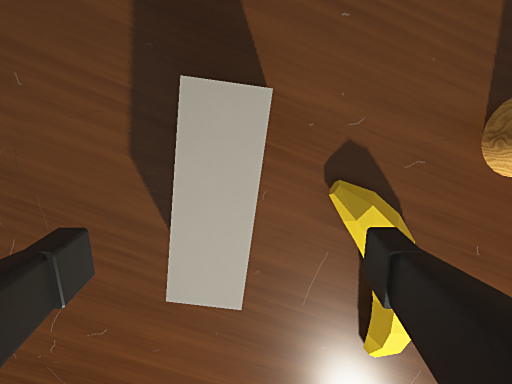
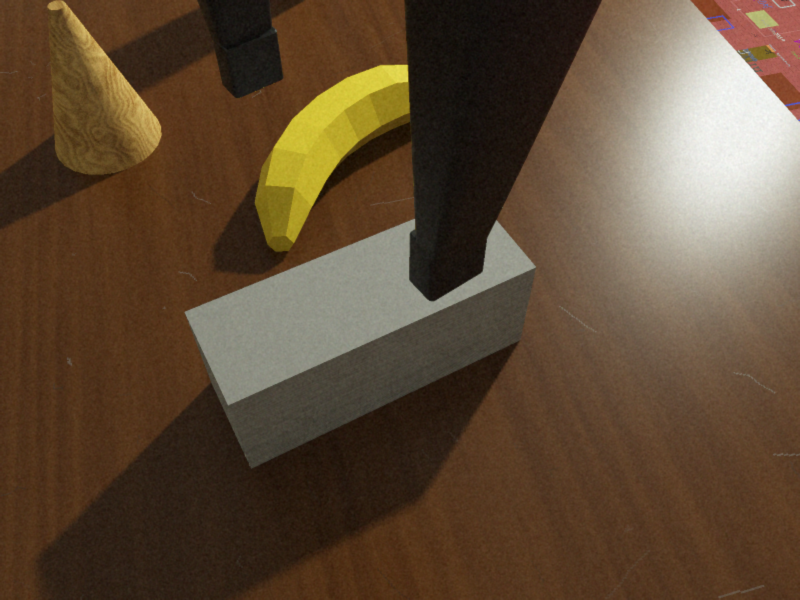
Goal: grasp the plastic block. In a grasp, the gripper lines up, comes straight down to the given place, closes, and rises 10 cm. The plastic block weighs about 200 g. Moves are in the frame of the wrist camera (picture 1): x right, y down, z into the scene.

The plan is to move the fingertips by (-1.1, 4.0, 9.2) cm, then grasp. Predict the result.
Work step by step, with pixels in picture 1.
Open fingertips: (150, 286) and (297, 286)
Their height above the table: 1.7 cm
Way in: clear.
The fingers overlap it by 2.9 cm from their tips.
They meet a corner or a slope.
That's too steep for friction to hold.
Answer: It slips out as the fingers close.

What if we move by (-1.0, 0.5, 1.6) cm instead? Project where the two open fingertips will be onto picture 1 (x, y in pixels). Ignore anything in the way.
(88, 256) and (325, 256)

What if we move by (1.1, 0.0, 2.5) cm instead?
(149, 240) and (370, 240)

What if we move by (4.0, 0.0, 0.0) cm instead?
(206, 252) and (478, 251)

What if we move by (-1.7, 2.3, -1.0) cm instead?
(22, 330) and (321, 330)
